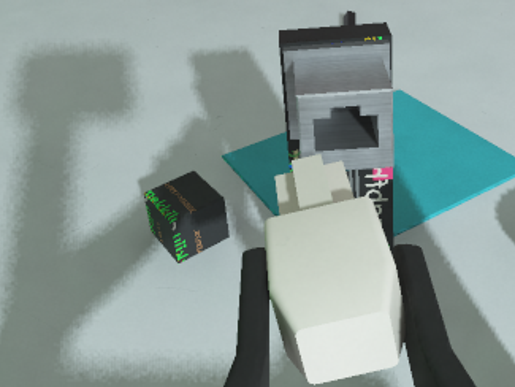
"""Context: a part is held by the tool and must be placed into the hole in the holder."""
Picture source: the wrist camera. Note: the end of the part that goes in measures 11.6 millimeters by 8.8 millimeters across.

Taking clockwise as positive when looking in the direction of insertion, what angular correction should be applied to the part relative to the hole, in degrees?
8°
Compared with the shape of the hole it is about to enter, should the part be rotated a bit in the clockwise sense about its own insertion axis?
Yes
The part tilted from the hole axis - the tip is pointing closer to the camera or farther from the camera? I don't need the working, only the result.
Farther
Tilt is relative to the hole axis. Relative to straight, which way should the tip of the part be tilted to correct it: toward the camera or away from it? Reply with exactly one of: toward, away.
toward
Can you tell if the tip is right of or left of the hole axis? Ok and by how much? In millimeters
Left, 7.3 mm
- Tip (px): (312, 183)
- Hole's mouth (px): (346, 133)
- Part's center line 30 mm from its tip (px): (340, 315)
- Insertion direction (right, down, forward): [0.00, -0.40, 0.91]
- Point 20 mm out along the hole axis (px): (358, 198)
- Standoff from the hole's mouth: 15.2 mm
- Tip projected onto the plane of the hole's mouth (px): (307, 135)
